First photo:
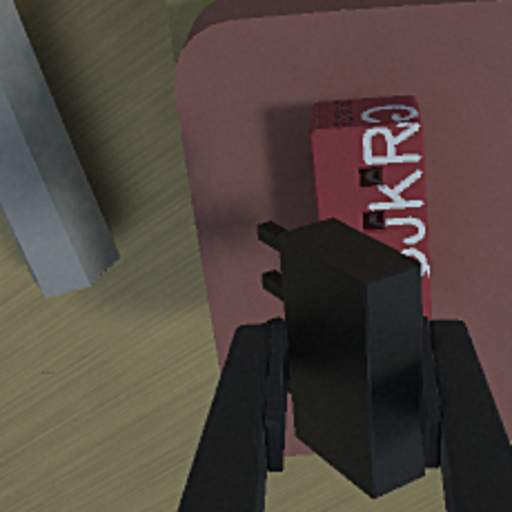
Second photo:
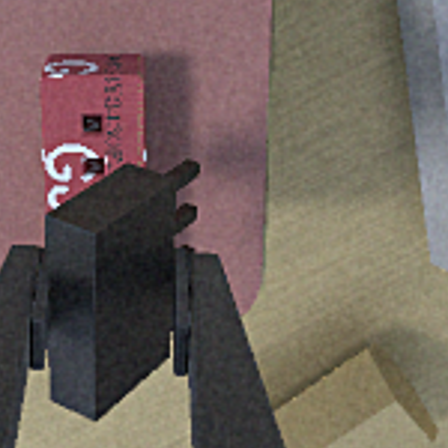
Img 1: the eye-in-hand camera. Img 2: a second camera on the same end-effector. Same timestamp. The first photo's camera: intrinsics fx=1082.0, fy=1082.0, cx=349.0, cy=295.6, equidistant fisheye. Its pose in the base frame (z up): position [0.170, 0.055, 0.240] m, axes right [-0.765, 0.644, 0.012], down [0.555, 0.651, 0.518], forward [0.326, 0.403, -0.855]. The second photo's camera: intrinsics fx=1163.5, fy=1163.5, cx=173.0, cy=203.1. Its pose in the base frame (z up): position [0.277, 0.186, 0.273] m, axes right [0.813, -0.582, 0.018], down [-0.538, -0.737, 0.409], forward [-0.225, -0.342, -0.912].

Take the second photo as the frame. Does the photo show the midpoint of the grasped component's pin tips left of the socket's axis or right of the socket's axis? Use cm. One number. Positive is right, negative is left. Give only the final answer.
1.65
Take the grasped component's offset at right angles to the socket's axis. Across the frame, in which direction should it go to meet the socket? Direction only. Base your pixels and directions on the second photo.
left
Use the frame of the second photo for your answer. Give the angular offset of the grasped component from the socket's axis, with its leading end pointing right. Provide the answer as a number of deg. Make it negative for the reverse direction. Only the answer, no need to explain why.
34
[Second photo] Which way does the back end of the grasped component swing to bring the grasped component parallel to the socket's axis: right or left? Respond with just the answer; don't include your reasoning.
right
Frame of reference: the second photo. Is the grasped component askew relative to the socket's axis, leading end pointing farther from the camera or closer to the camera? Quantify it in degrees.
5 degrees closer
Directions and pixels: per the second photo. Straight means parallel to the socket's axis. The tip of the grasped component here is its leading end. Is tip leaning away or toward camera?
toward
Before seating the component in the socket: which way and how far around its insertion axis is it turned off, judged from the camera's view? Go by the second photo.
clockwise 3°
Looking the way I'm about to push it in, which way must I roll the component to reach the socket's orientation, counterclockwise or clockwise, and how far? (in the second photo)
Counterclockwise, 3°.
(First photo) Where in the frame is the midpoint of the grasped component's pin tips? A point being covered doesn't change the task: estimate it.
(270, 302)
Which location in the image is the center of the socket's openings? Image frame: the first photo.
(374, 243)
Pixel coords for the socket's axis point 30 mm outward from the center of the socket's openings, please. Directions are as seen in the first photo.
(381, 343)
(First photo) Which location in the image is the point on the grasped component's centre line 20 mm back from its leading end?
(344, 351)
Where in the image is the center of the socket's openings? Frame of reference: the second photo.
(95, 188)
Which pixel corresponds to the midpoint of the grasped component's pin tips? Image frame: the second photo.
(190, 231)
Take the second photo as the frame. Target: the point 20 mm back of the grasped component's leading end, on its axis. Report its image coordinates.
(119, 285)
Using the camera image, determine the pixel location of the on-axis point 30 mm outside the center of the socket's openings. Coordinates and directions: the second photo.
(87, 264)
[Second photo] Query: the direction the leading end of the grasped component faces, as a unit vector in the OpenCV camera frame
[0.55, -0.39, 0.74]
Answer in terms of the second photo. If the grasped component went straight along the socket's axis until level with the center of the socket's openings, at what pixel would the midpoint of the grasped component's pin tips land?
(187, 190)
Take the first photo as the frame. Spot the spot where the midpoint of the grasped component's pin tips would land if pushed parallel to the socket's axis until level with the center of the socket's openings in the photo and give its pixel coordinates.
(276, 248)
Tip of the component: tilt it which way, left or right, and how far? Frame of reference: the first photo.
34° to the right
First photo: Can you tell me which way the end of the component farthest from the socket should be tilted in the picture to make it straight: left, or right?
Left
